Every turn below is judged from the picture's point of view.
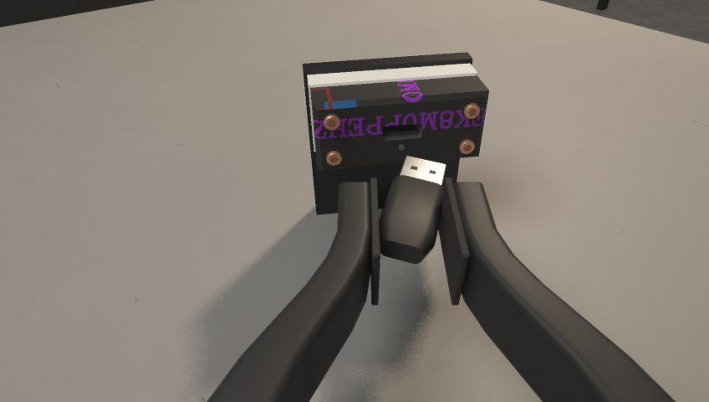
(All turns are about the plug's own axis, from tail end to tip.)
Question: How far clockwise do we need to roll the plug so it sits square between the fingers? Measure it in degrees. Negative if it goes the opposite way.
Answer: -6
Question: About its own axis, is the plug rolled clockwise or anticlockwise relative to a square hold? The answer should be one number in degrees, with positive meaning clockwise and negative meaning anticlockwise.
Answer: 6
